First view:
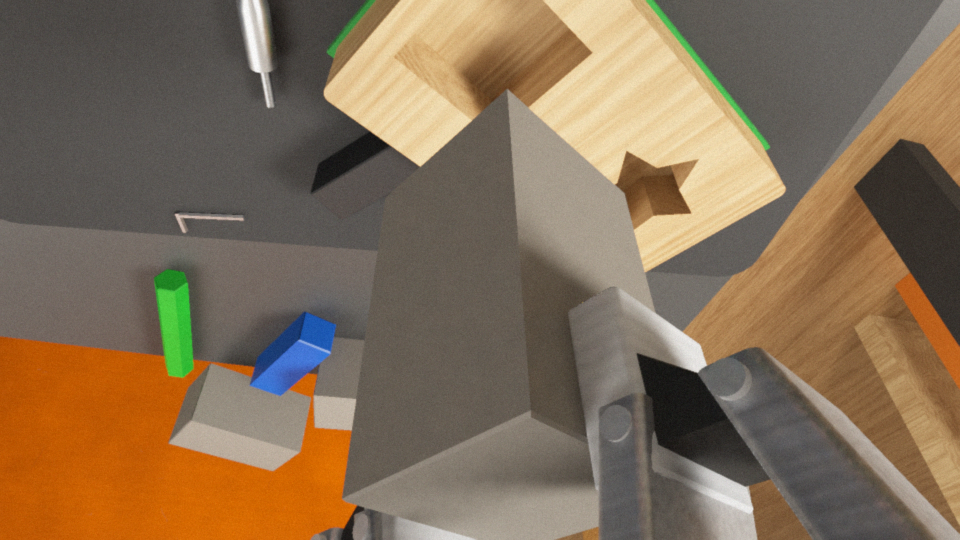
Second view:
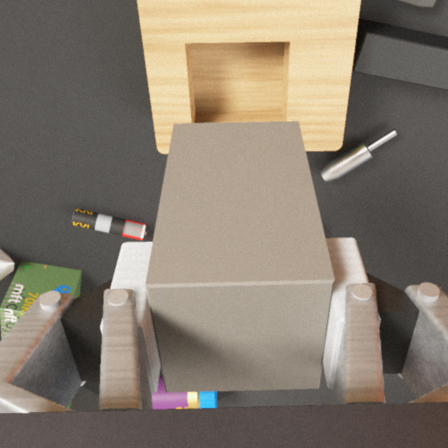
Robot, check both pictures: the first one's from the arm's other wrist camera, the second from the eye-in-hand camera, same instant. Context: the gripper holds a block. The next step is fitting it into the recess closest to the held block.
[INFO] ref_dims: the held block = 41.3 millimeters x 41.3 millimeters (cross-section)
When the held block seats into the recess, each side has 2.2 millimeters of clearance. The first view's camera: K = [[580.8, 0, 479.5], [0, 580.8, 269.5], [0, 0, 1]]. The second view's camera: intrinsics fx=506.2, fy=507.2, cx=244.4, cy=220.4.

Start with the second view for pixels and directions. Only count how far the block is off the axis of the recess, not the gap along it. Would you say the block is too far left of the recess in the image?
Yes
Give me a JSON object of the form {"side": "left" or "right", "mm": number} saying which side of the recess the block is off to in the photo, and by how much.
{"side": "left", "mm": 1.2}
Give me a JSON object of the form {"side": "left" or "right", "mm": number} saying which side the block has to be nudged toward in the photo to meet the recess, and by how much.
{"side": "right", "mm": 1.2}
